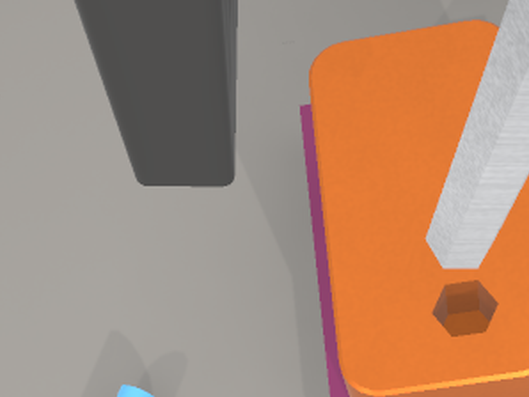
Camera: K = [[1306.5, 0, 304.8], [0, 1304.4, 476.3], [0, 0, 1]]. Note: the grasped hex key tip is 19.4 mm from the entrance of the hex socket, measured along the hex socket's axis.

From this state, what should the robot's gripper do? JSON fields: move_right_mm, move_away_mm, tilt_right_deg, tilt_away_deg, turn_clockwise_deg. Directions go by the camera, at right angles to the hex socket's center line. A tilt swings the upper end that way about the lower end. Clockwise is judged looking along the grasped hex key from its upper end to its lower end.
{"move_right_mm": 0.1, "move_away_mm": -0.1, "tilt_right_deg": -9, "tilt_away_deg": 10, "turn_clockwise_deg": -6}
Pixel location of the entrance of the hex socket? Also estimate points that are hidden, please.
(465, 308)
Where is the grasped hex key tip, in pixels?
(459, 240)
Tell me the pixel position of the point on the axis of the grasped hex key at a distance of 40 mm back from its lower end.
(519, 104)
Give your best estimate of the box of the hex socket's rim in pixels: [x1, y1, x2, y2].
[433, 280, 496, 336]
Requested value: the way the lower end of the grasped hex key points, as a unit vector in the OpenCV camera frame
[-0.02, 0.13, 0.99]
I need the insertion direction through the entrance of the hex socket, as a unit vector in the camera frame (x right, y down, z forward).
[0.15, 0.29, 0.95]
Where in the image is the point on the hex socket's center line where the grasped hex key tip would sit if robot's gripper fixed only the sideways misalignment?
(460, 241)
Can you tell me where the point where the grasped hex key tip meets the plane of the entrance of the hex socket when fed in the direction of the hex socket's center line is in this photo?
(464, 307)
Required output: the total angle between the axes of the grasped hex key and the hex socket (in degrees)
14 degrees
